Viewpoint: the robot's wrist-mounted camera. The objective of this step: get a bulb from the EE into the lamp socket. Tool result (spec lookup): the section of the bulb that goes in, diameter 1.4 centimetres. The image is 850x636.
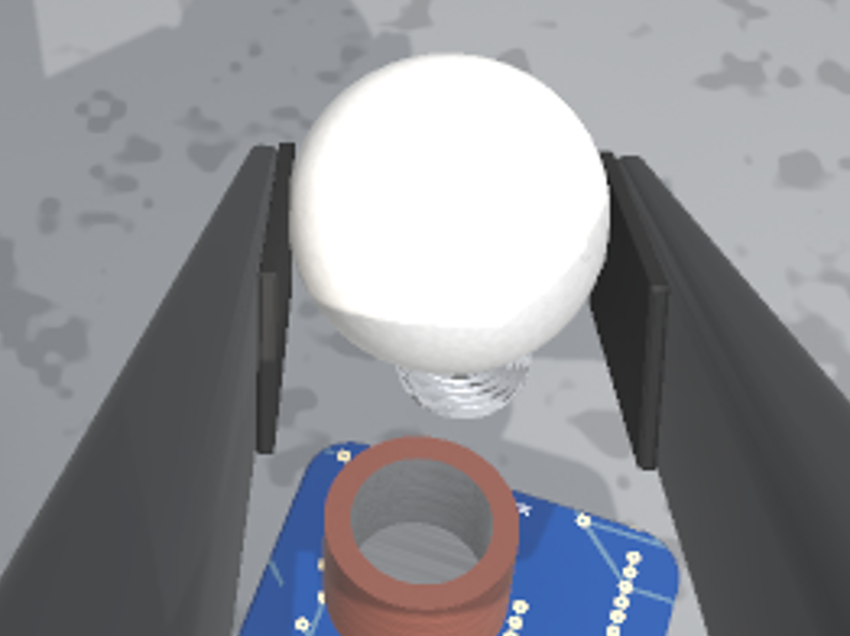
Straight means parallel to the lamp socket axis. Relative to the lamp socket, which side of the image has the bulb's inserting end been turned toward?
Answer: Right
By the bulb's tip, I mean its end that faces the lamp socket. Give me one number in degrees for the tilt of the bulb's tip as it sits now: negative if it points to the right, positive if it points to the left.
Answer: -5°
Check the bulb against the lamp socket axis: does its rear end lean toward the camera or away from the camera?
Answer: toward
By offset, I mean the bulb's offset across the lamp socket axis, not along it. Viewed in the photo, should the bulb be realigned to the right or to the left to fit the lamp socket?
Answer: Left
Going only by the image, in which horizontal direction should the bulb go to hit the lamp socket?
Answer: Leftward
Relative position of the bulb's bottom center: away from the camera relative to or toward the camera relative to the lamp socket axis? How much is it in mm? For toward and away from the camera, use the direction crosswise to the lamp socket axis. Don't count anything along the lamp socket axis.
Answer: away, 8.5 mm
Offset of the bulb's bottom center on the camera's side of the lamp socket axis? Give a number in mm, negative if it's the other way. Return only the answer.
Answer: -8.5
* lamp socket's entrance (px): (421, 520)
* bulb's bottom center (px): (463, 361)
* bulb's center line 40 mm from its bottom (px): (441, 162)
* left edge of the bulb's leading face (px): (398, 356)
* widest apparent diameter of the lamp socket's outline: 143 px
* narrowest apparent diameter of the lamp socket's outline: 125 px
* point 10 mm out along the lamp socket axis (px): (425, 471)
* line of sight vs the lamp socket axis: 30°
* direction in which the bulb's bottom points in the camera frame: [0.16, 0.53, 0.83]
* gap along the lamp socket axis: 18.3 mm
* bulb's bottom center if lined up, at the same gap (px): (429, 428)
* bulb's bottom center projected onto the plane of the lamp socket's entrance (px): (453, 455)
